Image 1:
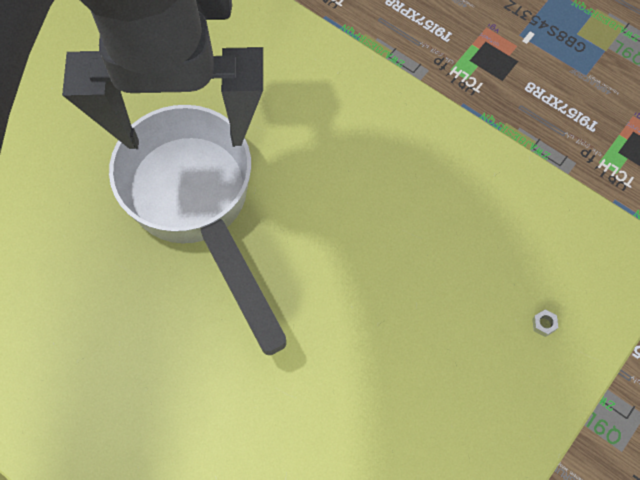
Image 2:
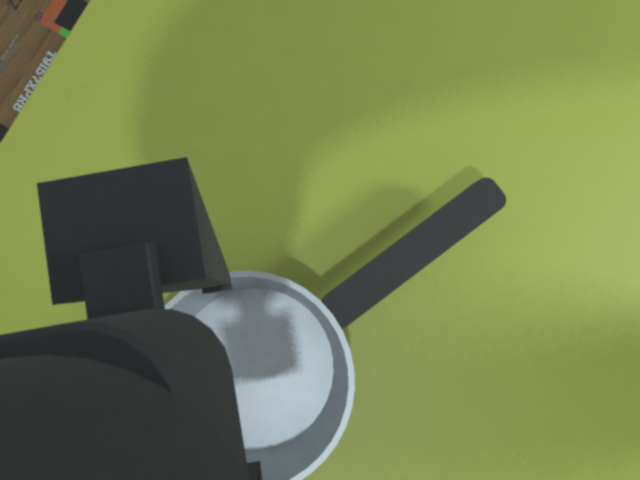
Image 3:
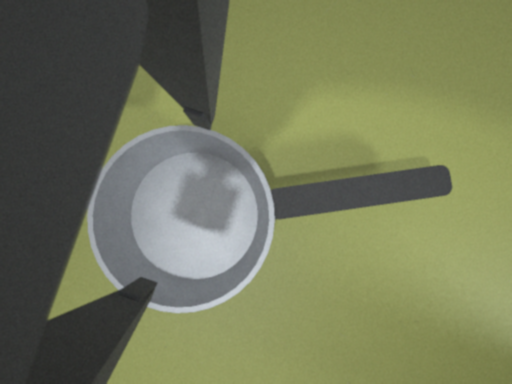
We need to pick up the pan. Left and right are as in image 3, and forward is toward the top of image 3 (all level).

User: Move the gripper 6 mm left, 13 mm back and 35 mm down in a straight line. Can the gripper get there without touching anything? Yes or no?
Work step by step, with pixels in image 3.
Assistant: Path of the gripper's tip: [176, 202] to [181, 224]
Height above the table: 100 mm to 65 mm
Nothing is in the way.
Answer: Yes
